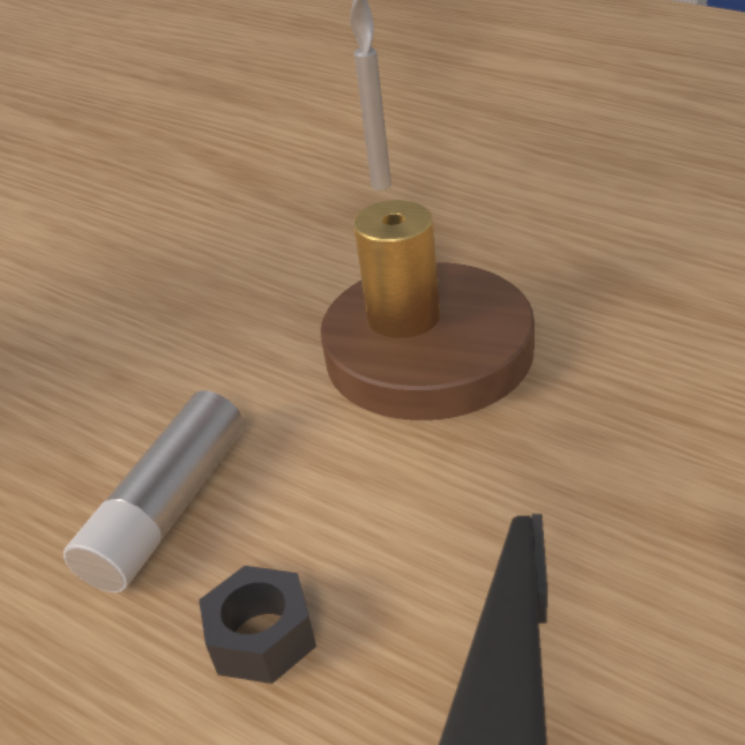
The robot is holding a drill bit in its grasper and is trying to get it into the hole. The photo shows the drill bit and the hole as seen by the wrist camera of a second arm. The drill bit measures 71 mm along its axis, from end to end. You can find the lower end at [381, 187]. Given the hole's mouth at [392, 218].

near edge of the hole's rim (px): [393, 224]
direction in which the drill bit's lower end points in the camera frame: [0.03, 0.72, 0.69]
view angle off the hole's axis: 60 degrees
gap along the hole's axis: 6.6 mm
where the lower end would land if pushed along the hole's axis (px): [384, 212]
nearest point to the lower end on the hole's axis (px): [390, 193]
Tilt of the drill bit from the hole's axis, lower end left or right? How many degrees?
0 degrees
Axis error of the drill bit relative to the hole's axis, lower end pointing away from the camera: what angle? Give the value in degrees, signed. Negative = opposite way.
0
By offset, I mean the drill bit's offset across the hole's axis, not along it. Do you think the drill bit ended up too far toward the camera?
No
